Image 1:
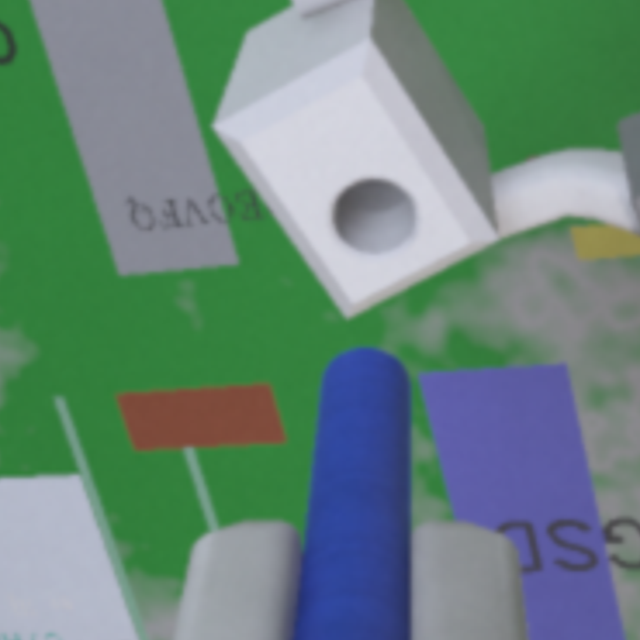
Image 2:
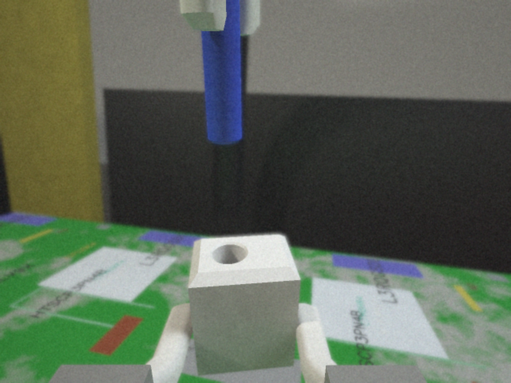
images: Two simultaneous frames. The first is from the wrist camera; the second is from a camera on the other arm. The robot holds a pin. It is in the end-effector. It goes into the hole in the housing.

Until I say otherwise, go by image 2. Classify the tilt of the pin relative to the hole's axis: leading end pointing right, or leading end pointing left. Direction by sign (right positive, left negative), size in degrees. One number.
0
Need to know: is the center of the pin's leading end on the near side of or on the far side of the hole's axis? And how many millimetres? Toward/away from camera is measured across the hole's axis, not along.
Near side, 0.2 mm
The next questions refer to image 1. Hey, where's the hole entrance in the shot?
(373, 219)
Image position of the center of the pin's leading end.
(366, 381)
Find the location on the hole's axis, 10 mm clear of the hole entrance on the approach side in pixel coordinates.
(371, 268)
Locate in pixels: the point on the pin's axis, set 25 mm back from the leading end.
(354, 615)
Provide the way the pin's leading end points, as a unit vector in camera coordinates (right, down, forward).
[0.02, -0.31, 0.95]
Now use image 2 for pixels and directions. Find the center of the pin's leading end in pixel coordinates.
(225, 140)
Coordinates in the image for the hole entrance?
(229, 252)
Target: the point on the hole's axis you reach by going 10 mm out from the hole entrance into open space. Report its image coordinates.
(227, 217)
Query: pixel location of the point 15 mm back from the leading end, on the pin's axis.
(221, 64)
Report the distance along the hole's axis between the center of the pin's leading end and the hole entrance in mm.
28.6 mm
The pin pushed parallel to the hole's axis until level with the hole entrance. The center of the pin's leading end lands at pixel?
(229, 252)
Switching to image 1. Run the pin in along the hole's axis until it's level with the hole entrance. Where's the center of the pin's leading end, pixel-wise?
(375, 217)
